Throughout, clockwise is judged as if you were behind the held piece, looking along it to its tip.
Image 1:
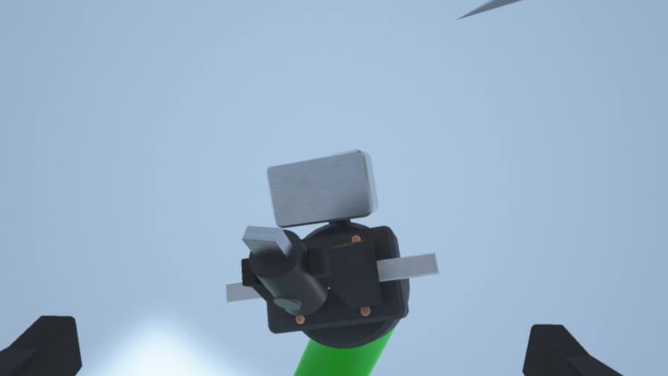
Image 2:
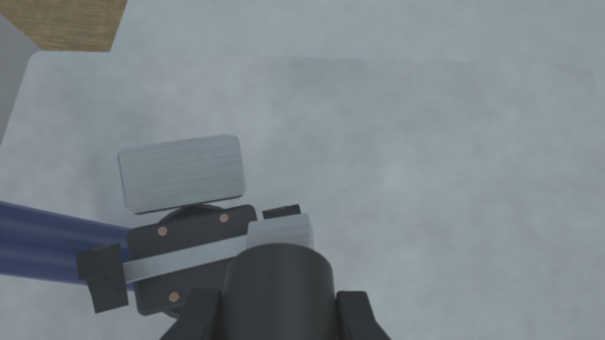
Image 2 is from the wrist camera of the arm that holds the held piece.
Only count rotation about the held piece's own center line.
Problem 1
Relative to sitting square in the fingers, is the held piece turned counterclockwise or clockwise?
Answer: Counterclockwise
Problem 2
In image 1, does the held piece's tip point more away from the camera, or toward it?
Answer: Toward
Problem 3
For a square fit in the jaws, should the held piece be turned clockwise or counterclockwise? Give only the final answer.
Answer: Clockwise
